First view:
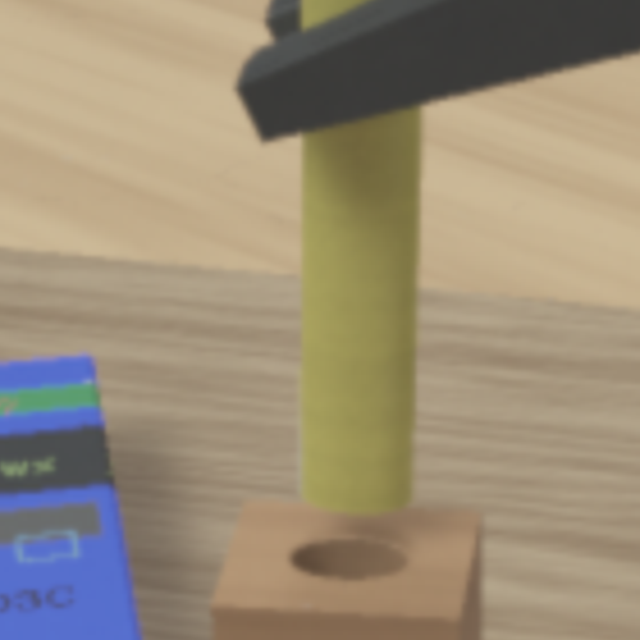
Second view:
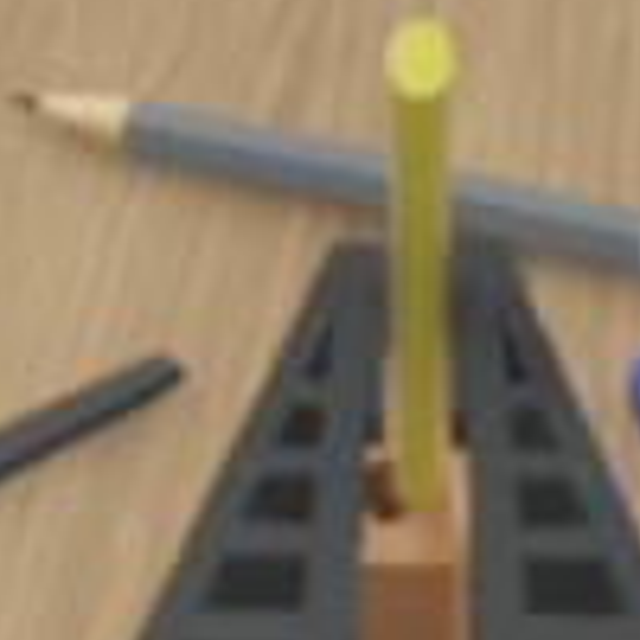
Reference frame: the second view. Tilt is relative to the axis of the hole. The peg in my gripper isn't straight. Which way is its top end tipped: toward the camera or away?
Toward the camera.

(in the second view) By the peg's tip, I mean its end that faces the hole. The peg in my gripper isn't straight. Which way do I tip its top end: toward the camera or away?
Away from the camera.

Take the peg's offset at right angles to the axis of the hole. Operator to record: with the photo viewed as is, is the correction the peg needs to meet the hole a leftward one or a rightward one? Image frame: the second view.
Leftward
